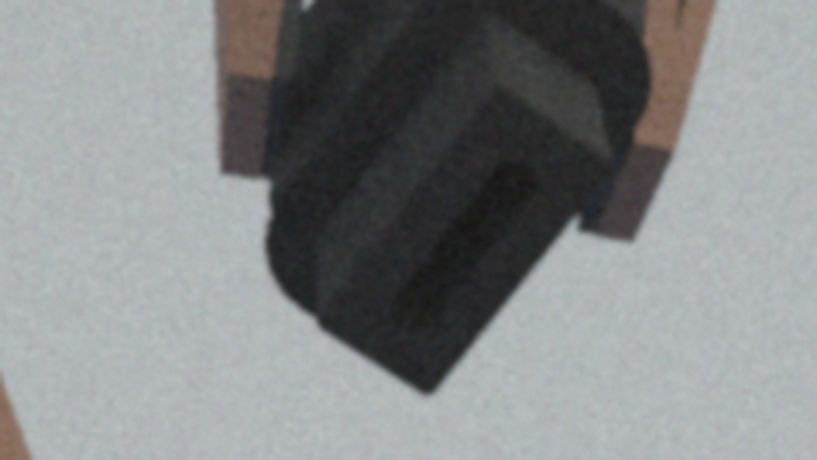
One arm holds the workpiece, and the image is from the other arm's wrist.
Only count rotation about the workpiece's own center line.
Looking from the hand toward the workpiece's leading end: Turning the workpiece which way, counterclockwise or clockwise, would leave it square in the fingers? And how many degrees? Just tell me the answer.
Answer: Clockwise, 26.2°

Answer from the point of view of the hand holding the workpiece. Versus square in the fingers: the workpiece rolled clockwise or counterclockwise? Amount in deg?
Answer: Counterclockwise, 26.2°

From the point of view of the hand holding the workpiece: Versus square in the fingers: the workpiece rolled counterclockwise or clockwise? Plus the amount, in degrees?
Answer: Counterclockwise, 26.2°
